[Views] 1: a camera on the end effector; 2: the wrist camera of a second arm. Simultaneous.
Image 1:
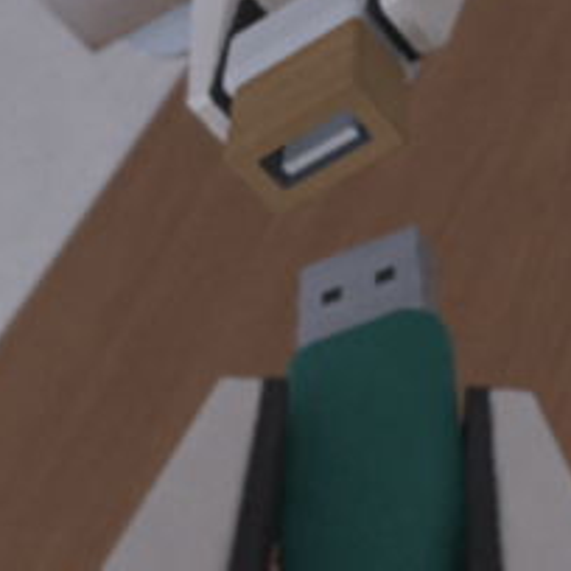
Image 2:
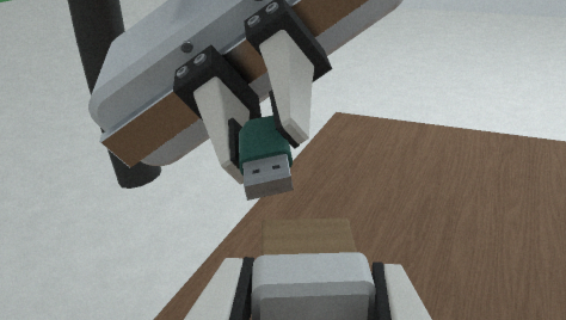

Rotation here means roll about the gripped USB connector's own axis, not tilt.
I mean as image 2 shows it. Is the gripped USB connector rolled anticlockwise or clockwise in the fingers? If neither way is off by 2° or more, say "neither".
Clockwise
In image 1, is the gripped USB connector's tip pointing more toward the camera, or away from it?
Away
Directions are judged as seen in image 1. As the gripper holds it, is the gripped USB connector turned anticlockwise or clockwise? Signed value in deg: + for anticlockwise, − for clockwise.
+26
